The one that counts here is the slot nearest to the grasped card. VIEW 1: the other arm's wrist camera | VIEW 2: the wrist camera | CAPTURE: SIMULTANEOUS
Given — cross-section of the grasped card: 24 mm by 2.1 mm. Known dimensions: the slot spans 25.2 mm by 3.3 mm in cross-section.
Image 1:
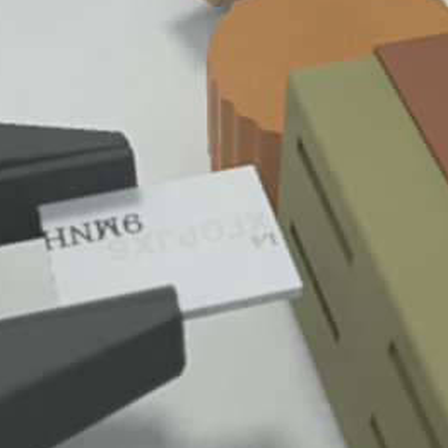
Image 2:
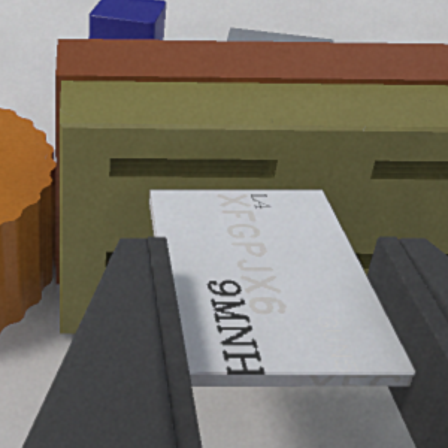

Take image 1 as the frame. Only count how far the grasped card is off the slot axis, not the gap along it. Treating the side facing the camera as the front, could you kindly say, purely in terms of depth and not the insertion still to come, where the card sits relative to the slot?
In front of it

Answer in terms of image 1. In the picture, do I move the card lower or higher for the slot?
Move it higher in the picture.

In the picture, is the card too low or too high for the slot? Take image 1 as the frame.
It's too low in the picture.
